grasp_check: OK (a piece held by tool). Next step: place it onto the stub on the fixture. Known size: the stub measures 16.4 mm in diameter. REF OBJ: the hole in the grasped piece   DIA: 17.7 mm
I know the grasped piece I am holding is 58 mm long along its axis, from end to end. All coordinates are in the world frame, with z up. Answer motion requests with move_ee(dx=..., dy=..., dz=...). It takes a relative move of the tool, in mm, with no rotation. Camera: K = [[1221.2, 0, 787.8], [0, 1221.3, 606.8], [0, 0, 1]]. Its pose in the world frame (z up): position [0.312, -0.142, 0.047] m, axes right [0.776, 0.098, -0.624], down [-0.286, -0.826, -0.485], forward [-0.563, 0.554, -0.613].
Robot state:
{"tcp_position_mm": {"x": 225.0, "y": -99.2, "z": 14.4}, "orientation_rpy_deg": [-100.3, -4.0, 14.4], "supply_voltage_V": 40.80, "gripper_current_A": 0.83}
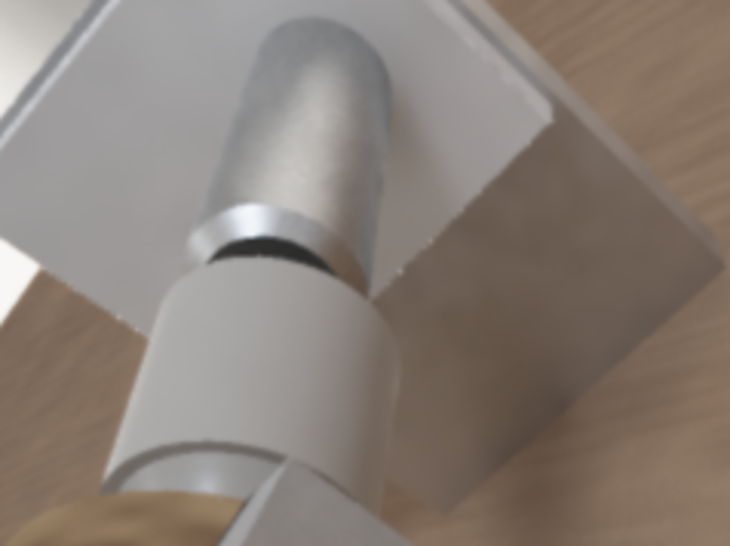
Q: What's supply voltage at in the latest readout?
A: 40.80 V
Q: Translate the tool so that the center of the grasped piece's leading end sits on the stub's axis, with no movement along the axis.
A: move_ee(dx=2.0, dy=0.8, dz=2.9)
